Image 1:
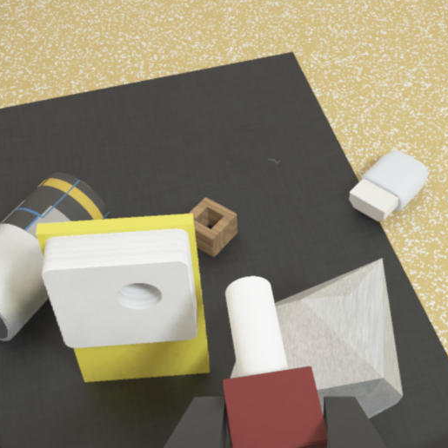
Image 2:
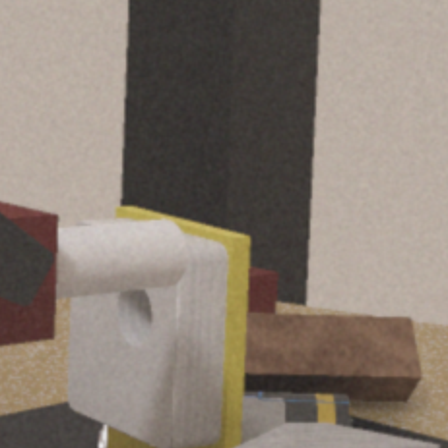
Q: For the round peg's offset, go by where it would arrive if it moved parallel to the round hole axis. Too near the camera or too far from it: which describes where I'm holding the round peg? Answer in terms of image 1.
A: Too near the camera.
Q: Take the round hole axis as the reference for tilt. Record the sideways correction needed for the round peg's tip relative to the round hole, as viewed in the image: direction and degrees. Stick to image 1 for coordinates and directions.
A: Right, 5°
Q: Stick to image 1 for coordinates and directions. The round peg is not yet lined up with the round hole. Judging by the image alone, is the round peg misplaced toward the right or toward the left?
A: Toward the right
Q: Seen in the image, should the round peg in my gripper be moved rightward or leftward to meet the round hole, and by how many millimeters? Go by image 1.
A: Leftward, 31.2 mm
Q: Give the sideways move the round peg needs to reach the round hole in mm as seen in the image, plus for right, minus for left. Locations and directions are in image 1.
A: -31.2 mm
